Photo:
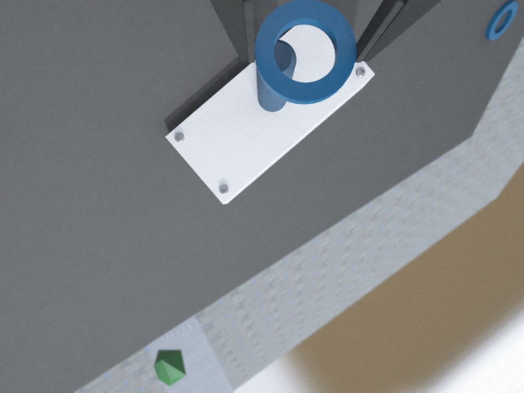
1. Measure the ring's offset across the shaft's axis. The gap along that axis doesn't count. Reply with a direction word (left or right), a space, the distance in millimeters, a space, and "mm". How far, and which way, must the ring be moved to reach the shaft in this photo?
left 9 mm

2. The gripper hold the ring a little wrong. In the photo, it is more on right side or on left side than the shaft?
Right side

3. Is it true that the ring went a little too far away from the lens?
No

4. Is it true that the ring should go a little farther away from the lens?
Yes

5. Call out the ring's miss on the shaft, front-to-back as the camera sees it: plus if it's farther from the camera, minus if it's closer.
-3 mm
